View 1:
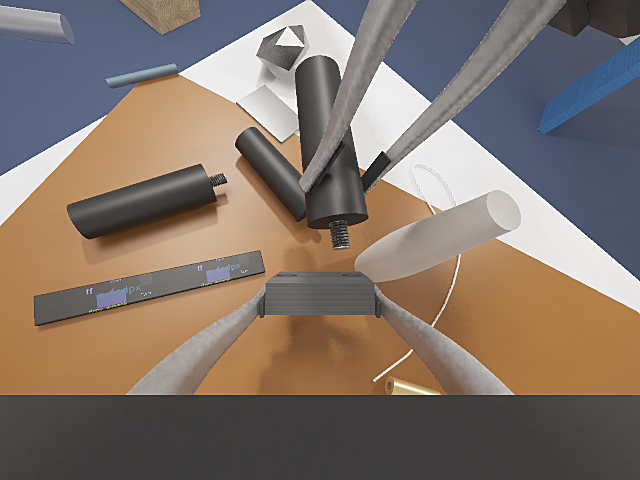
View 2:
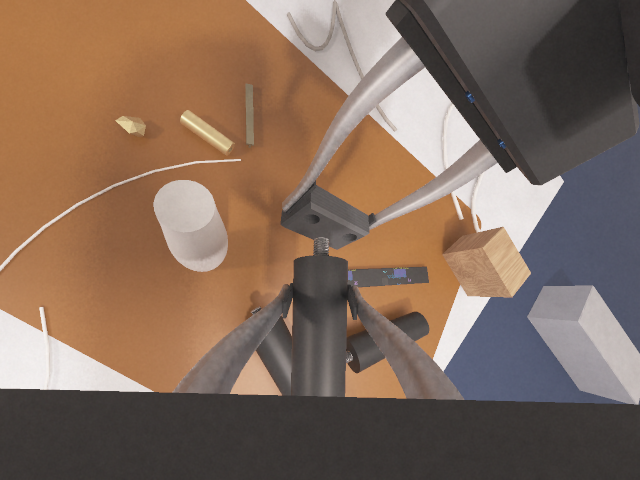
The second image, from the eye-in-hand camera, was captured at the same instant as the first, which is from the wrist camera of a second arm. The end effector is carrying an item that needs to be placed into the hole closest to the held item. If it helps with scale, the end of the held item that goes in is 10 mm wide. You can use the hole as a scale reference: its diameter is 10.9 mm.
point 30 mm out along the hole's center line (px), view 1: [351, 219]
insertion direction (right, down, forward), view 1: [0.00, 1.00, -0.02]
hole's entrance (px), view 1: [352, 275]
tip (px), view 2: [321, 239]
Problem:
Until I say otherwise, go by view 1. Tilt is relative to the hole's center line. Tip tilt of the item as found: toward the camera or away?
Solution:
As found, the tip is tilted 8° toward the camera.
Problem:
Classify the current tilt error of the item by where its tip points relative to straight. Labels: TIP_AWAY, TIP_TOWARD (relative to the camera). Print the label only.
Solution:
TIP_TOWARD
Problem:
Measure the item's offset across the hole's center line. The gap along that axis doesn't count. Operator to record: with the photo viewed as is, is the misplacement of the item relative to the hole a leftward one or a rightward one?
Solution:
Leftward
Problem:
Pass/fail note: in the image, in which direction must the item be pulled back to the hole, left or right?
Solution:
Right
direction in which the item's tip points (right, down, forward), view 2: [0.02, -0.95, 0.32]
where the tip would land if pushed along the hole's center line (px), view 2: [321, 220]
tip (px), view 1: [341, 248]
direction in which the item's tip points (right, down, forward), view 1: [0.12, 0.98, -0.16]
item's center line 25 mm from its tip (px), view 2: [320, 280]
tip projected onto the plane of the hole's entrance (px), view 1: [341, 276]
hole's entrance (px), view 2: [311, 219]
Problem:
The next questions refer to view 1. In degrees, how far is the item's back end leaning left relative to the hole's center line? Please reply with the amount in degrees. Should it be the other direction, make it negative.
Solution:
8
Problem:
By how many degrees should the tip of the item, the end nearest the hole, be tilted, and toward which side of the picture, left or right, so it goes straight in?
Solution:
8° to the left
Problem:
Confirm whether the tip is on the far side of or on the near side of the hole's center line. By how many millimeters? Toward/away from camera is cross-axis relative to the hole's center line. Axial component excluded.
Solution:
near side, 3.9 mm
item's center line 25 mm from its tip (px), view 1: [335, 203]
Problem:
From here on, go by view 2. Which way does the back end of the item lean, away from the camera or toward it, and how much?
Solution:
Away from the camera, 11 degrees.
